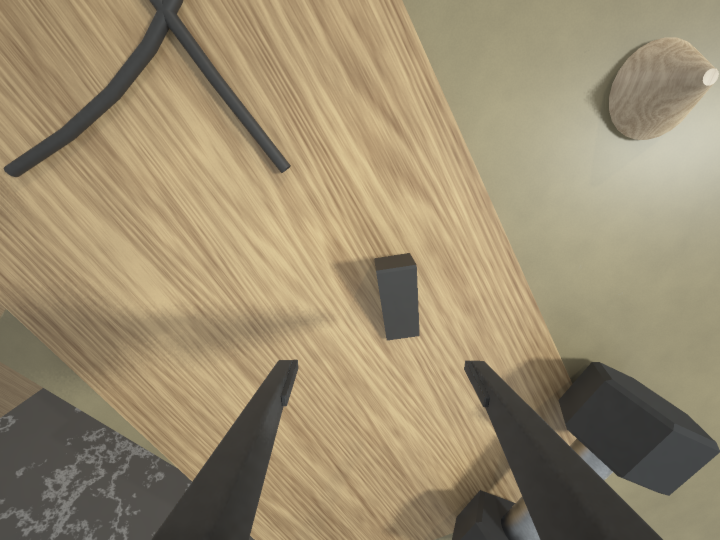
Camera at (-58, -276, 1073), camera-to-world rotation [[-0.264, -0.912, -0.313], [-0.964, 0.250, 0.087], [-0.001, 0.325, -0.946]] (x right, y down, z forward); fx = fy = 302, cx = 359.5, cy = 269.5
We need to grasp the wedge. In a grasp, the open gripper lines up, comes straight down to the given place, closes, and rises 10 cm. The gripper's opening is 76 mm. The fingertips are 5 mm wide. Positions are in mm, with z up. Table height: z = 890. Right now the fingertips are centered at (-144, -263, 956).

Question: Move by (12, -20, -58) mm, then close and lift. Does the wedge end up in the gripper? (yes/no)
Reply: yes

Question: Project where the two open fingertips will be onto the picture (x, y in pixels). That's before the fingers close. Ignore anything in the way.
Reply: (340, 283) and (462, 284)

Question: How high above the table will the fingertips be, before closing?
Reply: 8 mm
